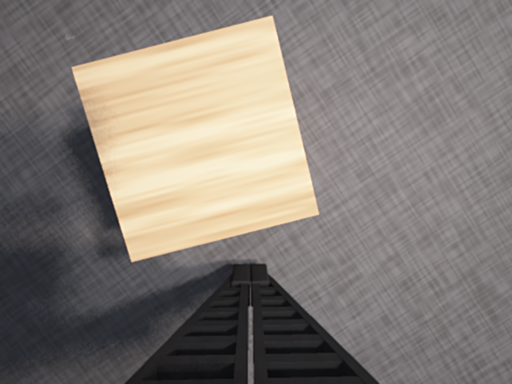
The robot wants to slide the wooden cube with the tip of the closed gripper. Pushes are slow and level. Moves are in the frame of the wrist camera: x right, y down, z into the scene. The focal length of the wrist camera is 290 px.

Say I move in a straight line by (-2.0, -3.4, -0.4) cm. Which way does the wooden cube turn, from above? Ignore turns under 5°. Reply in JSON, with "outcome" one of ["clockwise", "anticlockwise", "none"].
{"outcome": "clockwise"}

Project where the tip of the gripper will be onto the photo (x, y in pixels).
(205, 202)
